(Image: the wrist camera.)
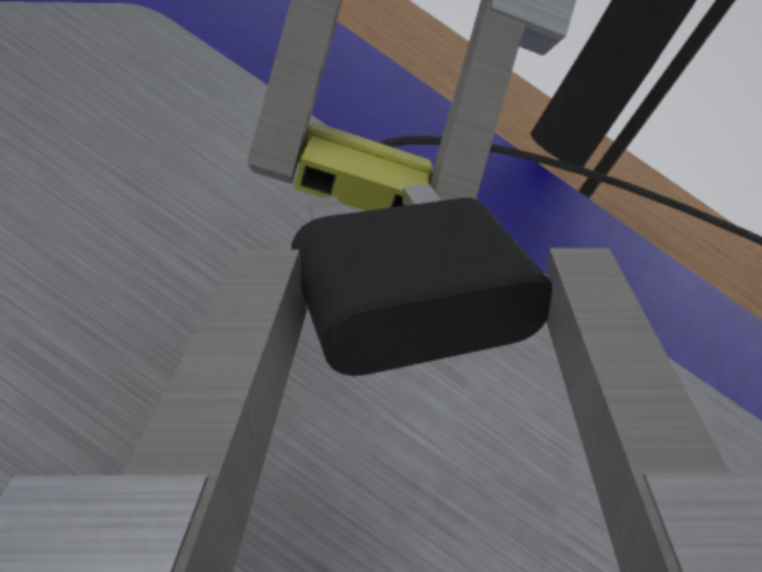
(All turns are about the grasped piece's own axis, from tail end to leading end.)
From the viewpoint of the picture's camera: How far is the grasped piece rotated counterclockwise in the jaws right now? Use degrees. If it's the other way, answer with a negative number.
-3
